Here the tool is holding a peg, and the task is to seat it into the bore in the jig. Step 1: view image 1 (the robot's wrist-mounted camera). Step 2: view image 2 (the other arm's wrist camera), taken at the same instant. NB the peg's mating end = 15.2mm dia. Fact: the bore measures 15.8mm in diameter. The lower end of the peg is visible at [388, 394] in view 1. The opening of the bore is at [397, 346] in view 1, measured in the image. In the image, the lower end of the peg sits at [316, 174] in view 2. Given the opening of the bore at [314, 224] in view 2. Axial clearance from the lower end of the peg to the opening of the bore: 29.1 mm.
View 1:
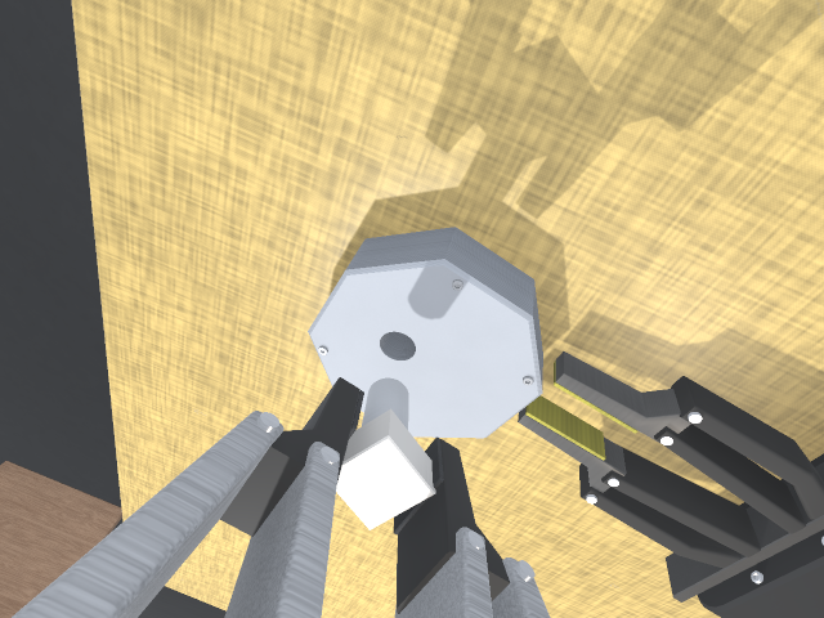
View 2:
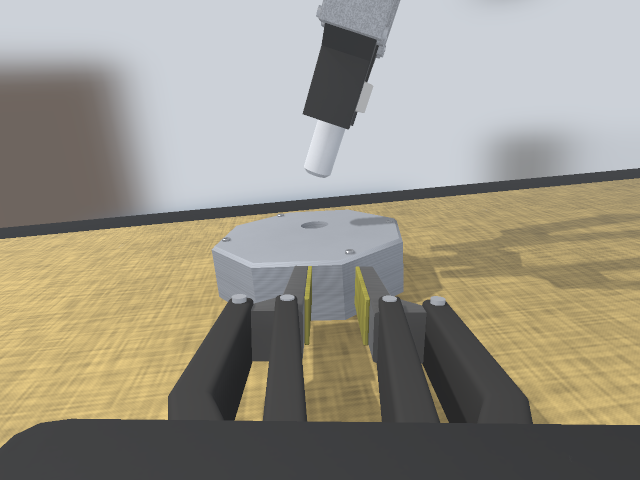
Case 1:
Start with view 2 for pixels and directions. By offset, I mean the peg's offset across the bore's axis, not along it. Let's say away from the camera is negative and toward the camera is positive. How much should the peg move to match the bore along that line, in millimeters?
-3 mm

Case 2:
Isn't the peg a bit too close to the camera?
Yes

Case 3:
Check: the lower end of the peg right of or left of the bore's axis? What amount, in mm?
3 mm right

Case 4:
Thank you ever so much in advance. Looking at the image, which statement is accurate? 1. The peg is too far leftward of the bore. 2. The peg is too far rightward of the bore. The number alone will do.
2

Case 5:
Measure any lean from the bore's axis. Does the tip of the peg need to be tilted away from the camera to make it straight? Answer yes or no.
no

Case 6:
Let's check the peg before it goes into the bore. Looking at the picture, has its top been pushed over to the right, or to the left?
Right

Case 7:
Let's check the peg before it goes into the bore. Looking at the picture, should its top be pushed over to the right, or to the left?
Left
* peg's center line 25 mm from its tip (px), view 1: [384, 430]
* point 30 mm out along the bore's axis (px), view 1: [378, 397]
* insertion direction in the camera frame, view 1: [0.23, -0.58, 0.78]
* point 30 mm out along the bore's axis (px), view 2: [310, 172]
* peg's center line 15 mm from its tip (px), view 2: [324, 147]
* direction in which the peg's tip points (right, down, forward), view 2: [-0.30, 0.90, 0.33]
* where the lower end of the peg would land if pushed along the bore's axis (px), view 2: [320, 225]
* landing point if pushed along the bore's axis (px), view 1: [406, 344]

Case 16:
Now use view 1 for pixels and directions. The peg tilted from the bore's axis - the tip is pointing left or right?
left

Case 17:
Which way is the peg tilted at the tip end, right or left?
Left
